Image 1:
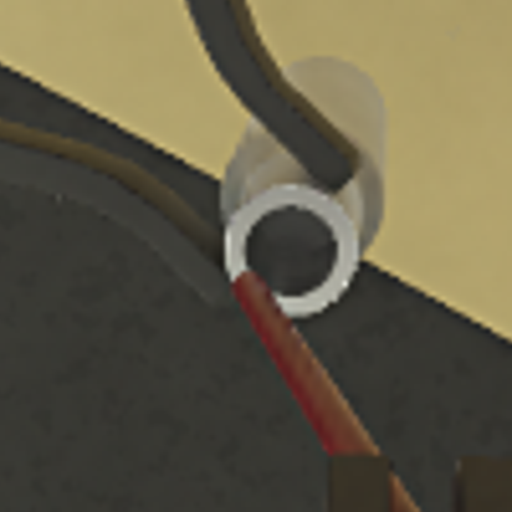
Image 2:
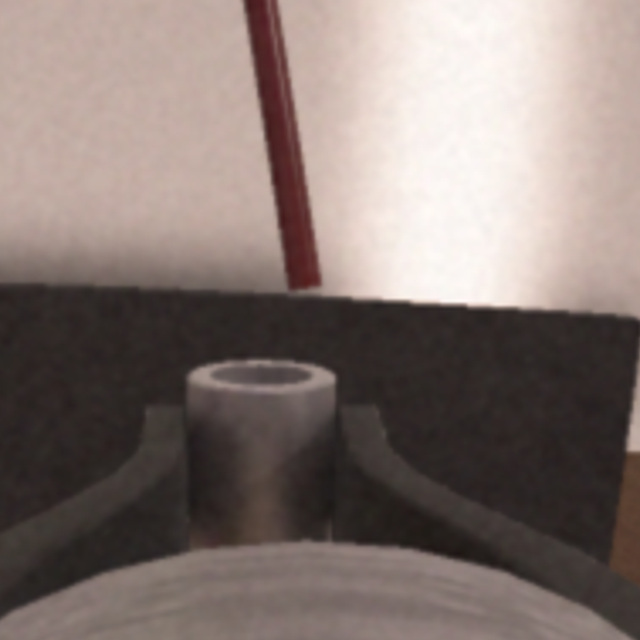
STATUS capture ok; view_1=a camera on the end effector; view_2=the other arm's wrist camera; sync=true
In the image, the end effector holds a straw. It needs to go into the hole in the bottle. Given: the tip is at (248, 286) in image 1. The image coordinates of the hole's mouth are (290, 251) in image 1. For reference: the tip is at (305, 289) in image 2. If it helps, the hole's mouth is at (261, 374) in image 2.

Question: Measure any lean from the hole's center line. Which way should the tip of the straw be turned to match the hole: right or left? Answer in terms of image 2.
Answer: Left
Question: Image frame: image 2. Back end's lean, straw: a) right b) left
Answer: b
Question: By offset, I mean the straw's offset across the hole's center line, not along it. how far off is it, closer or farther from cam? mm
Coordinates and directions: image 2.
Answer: closer, 2.0 mm
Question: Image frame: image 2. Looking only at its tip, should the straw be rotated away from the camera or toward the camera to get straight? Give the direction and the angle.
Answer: Away from the camera, 7.6°
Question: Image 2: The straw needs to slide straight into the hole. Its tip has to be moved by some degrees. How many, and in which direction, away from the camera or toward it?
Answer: 7.6 degrees, away from the camera.
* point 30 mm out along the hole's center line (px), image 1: (279, 300)
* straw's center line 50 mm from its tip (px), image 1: (305, 377)
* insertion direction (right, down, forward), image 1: [-0.03, -0.37, 0.93]
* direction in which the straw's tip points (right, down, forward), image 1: [-0.23, -0.35, 0.91]
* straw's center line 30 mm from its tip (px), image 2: (270, 64)
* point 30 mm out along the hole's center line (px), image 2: (262, 149)
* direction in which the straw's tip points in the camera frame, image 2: [0.15, 0.98, 0.13]
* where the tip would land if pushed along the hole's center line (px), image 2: (304, 378)
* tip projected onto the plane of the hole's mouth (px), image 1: (254, 267)
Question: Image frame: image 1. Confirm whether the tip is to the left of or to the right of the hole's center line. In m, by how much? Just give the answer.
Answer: left, 0.0055 m
